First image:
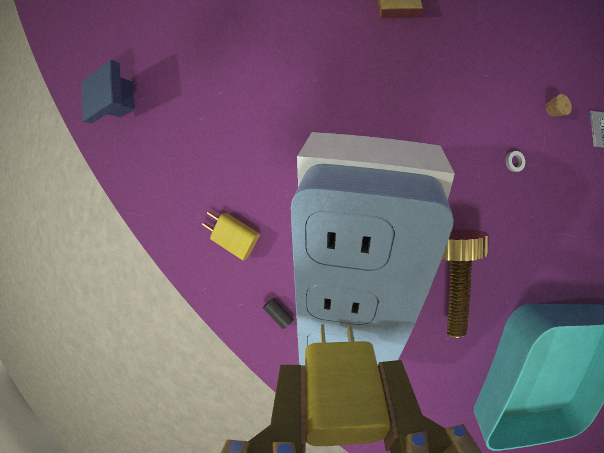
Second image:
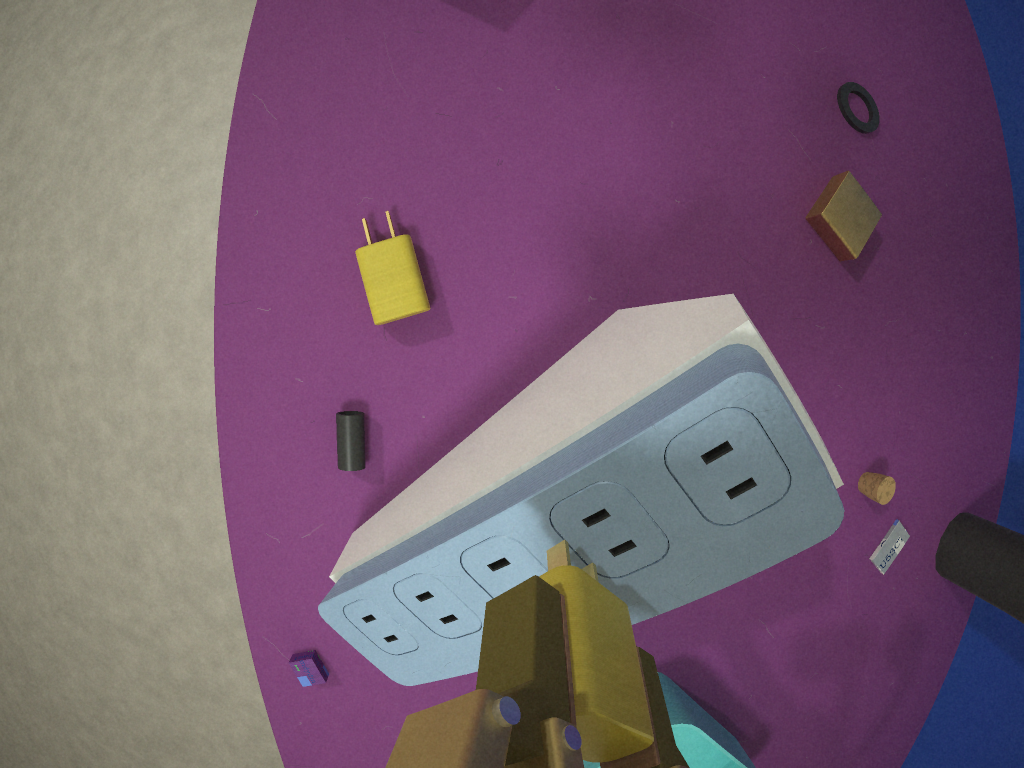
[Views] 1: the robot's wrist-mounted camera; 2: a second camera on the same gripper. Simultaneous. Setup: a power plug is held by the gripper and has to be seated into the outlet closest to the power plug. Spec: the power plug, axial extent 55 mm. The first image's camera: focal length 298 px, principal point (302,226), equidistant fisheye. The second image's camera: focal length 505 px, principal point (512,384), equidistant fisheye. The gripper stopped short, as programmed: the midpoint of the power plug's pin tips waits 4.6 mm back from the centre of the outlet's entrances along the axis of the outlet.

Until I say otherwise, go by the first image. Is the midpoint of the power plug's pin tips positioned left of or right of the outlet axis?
left
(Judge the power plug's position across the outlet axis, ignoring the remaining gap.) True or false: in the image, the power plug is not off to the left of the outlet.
False
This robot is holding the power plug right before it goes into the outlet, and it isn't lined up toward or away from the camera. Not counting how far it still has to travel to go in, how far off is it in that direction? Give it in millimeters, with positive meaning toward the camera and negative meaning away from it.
-12 mm
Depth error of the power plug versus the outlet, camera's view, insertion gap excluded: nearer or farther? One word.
farther
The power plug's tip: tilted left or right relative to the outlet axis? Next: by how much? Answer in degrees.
left, 12°
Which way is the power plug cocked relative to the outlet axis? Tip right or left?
left
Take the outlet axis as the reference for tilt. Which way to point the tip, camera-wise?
Toward the camera.
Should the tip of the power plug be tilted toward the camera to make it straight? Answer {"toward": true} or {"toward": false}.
{"toward": true}
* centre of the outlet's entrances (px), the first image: (341,306)
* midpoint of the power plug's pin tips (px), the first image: (335,328)
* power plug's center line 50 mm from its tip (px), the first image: (346,424)
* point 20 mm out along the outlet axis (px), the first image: (334,343)
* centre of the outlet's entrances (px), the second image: (609,533)
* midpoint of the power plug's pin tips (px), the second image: (571,557)
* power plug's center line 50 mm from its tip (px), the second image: (590,719)
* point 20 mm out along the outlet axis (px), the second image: (599,584)
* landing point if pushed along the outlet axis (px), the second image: (574,546)
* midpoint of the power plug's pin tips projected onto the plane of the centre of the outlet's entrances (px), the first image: (337,320)
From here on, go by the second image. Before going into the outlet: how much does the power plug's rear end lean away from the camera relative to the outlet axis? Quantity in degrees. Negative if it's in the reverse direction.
1
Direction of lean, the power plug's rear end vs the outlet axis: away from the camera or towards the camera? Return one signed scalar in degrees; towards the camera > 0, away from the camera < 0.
-1
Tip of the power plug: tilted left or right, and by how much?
Left by 16°
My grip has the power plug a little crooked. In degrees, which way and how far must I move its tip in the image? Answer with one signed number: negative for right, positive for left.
-16°
